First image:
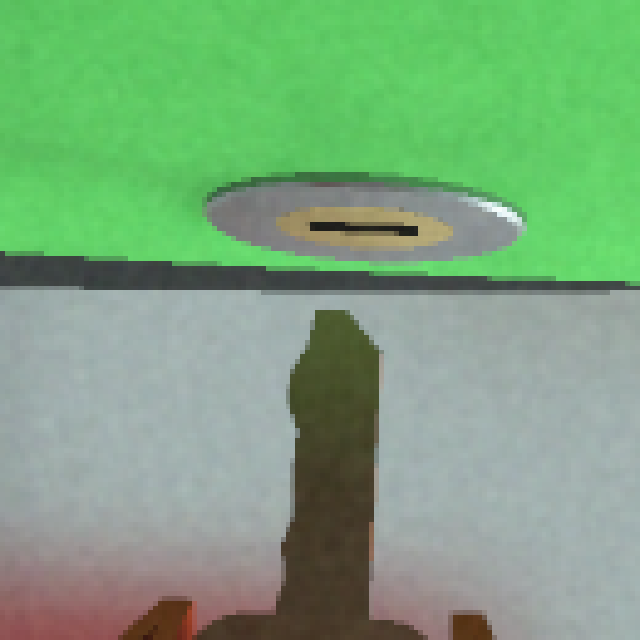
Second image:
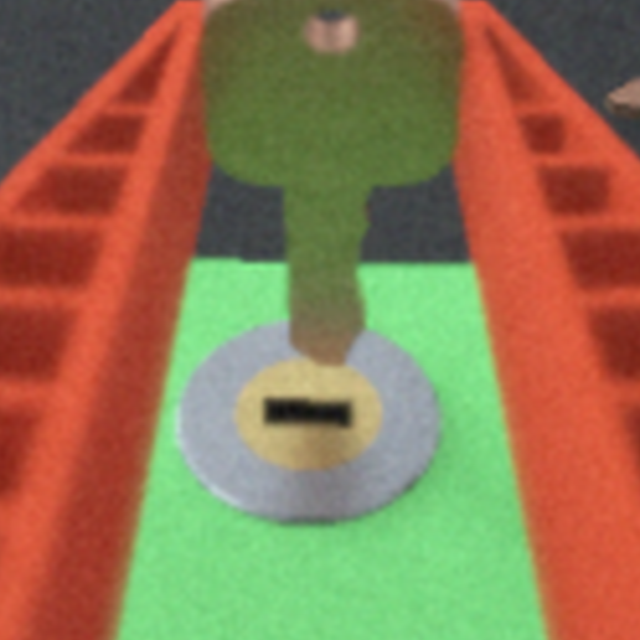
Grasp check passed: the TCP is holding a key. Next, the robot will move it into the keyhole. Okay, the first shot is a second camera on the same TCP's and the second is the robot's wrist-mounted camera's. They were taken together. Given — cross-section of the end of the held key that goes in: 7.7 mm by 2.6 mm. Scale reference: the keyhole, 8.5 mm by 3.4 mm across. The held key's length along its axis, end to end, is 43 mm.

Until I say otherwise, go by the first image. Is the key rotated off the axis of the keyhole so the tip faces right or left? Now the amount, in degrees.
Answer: 0°
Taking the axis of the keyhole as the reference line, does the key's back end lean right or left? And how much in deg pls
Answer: 0°
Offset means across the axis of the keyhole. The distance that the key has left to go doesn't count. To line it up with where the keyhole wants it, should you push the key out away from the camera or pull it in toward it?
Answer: Pull in
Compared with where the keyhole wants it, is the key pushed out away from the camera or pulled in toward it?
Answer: Pushed out
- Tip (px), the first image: [332, 312]
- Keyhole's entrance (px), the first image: [364, 228]
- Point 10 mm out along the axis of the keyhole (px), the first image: [357, 355]
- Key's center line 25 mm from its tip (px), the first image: [317, 636]
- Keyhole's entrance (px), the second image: [308, 412]
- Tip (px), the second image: [332, 355]
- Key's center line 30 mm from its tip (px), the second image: [332, 111]
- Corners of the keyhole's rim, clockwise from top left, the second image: [264, 397], [354, 399], [353, 427], [261, 425]
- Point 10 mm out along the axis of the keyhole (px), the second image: [307, 345]
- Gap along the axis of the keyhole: 6.4 mm
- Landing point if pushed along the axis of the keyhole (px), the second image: [332, 398]
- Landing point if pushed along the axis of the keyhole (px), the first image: [337, 232]
